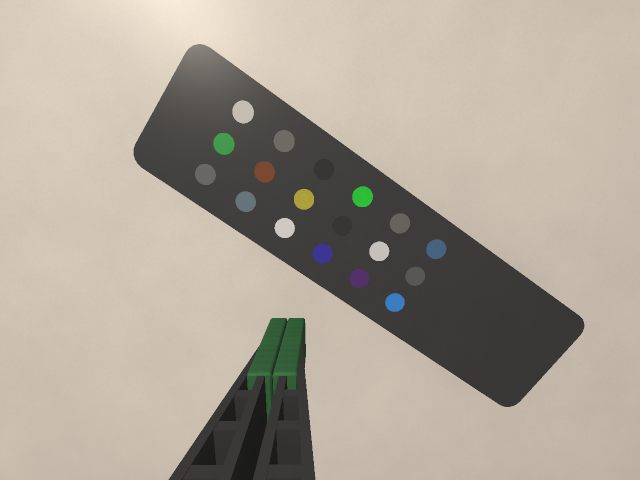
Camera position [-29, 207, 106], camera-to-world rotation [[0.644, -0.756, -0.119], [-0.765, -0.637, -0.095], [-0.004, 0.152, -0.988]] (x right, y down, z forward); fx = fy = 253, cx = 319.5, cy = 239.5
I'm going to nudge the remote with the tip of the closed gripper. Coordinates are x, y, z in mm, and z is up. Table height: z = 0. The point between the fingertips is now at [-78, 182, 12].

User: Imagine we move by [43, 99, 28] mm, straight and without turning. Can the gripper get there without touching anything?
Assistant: Yes.

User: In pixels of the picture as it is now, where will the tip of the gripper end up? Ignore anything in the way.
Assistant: [63, 15]

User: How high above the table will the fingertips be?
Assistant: 39 mm

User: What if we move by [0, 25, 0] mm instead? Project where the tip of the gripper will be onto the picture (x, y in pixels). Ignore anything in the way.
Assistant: [237, 298]

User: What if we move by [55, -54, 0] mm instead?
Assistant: [484, 320]
